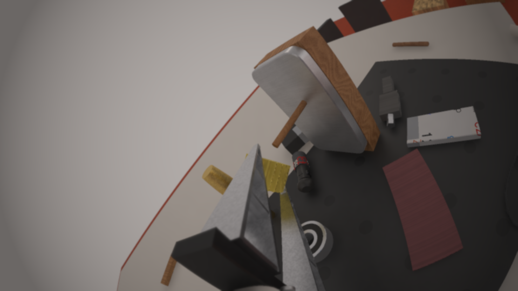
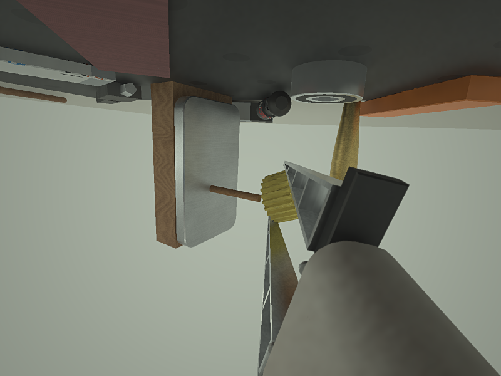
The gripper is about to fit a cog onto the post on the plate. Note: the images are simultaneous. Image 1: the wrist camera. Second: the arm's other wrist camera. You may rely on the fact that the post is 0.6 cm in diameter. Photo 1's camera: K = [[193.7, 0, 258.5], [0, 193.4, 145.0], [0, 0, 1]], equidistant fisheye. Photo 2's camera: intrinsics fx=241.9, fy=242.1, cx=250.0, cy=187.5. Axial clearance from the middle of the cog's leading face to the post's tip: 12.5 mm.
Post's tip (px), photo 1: (274, 145)
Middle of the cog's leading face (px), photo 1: (268, 159)
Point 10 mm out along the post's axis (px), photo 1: (268, 155)
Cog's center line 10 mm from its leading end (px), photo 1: (265, 171)
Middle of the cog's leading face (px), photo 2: (273, 199)
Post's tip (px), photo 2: (259, 198)
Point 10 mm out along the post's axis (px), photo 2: (270, 200)
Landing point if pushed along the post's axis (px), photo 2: (259, 196)
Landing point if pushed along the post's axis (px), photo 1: (276, 147)
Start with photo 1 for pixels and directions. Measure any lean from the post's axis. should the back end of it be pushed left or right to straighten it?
left
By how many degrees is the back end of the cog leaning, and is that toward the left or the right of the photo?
19°, toward the right.
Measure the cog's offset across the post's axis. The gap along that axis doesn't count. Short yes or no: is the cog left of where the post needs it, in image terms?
No
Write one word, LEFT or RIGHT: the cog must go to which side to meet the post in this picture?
LEFT
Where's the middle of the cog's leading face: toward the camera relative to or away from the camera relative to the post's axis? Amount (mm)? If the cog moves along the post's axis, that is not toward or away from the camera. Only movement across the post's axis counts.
Away, 0.3 mm
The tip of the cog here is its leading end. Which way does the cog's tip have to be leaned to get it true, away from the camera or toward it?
Away
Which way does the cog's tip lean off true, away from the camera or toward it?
Toward
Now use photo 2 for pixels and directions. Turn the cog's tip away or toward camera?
toward
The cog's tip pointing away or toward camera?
away
